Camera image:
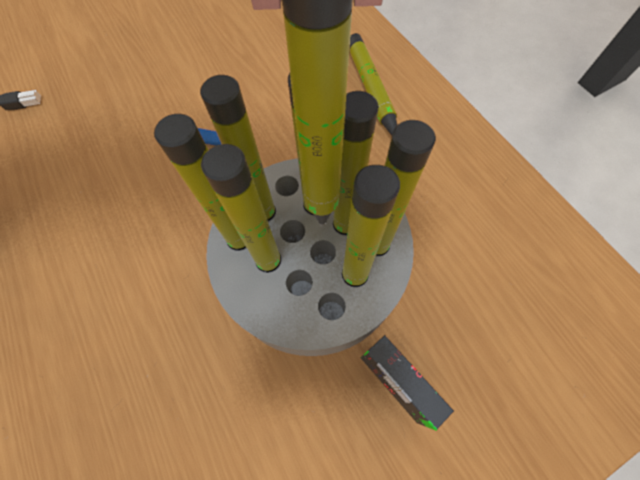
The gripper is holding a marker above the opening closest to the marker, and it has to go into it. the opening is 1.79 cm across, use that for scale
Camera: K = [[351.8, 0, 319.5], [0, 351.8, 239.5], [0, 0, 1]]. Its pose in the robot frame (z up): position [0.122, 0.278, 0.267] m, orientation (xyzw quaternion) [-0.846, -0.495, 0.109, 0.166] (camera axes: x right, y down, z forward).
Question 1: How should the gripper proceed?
It's lined up and straight, so slide it straight in.
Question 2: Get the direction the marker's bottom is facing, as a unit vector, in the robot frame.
[-0.01, 0.00, -1.00]
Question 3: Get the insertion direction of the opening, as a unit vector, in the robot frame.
[0.00, 0.00, -1.00]
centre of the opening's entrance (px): [323, 252]
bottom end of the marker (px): [322, 226]
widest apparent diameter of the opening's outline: 26 px
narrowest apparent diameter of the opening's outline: 24 px
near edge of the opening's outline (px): [323, 264]
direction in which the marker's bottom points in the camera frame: [0.02, 0.38, 0.92]
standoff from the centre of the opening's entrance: 40.8 mm
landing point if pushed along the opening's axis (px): [323, 251]
